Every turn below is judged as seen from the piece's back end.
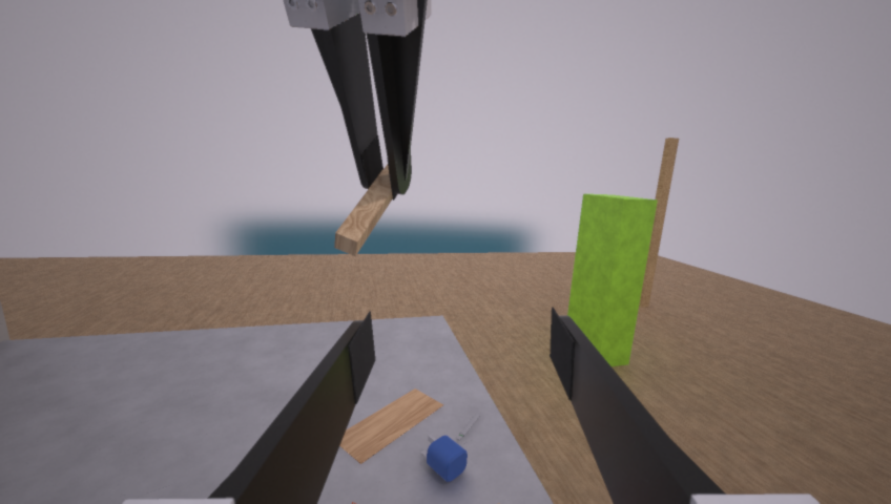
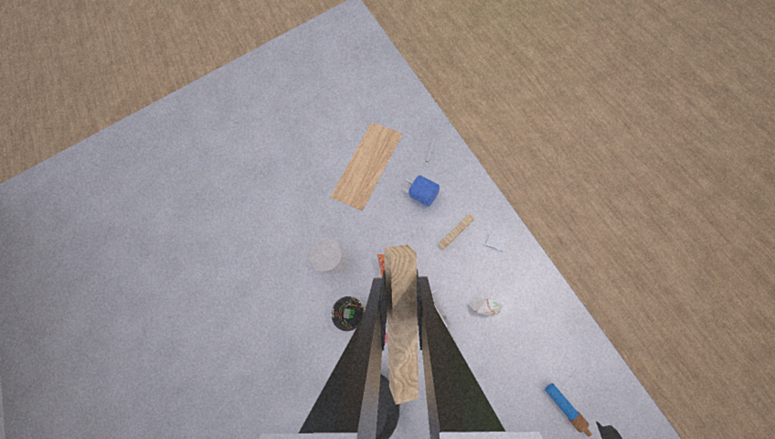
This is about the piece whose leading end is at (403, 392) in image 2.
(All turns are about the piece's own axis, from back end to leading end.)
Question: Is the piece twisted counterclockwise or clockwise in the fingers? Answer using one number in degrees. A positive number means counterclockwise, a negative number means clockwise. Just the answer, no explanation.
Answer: 17
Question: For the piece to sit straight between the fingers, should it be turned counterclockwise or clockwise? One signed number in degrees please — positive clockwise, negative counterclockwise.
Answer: 17
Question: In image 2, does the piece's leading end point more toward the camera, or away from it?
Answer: Away
